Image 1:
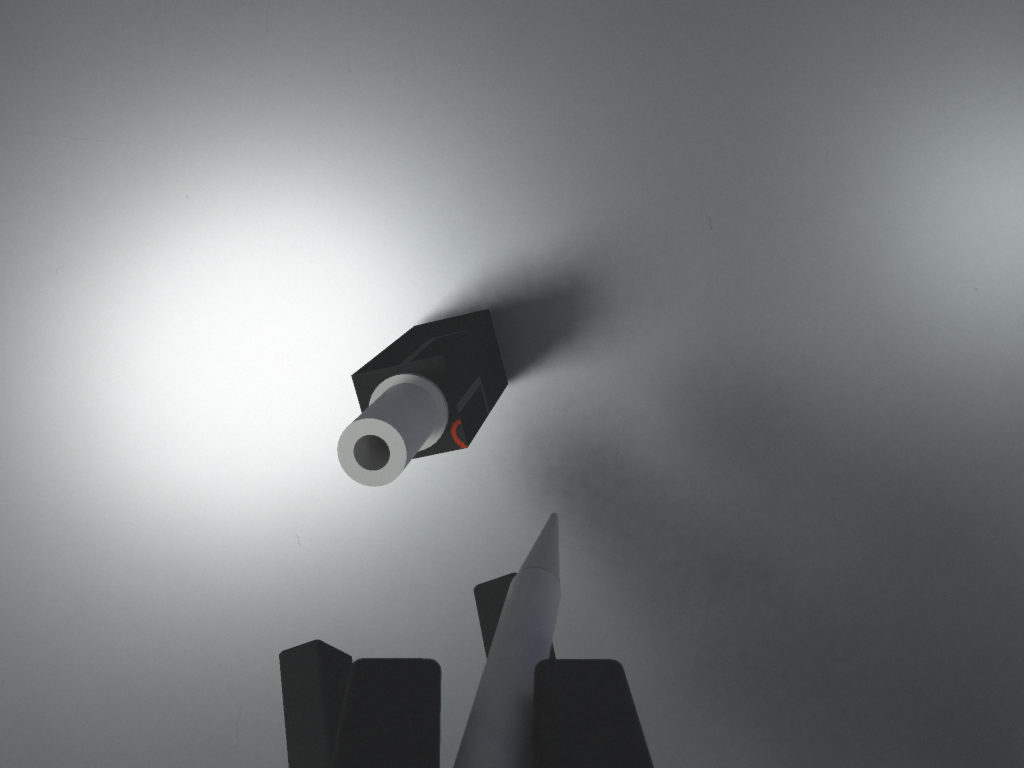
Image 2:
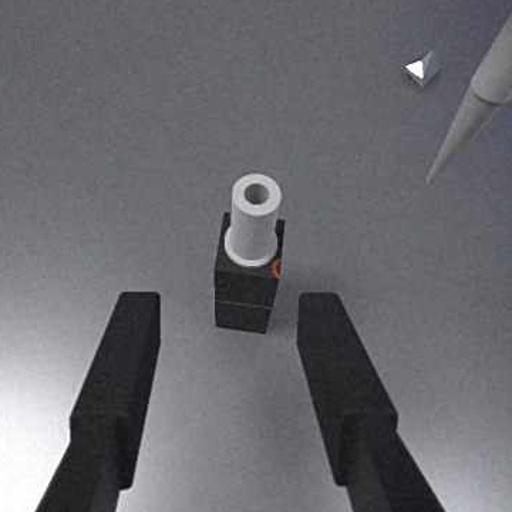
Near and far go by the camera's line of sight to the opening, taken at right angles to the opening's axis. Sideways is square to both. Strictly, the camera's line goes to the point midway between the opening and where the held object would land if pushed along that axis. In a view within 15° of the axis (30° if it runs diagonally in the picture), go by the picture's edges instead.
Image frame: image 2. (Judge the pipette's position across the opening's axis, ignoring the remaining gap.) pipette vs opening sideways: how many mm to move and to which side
40 mm, left
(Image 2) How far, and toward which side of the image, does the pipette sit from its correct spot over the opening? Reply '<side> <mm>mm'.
right 40mm
